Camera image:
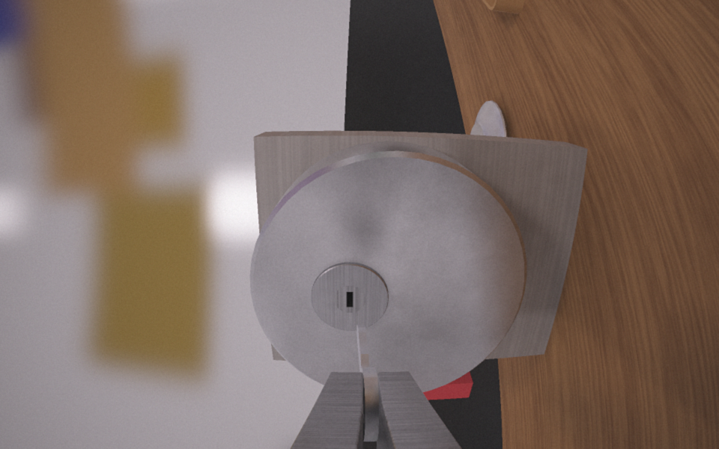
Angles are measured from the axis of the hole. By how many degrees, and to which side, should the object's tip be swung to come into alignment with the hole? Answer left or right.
3 degrees, right
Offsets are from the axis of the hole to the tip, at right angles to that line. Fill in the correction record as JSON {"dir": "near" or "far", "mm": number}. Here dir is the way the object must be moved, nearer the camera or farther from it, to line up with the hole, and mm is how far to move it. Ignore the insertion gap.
{"dir": "far", "mm": 5.2}
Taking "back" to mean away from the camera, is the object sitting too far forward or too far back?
too far forward
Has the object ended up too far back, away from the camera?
No
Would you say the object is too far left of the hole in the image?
No
